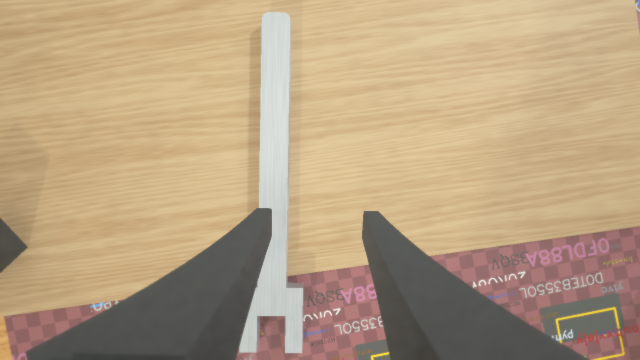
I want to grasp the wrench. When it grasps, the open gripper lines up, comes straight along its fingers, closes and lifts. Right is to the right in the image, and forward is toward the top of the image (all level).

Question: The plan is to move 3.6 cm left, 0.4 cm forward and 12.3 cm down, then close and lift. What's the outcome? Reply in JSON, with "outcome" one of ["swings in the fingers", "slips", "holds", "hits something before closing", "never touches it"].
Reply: {"outcome": "holds"}
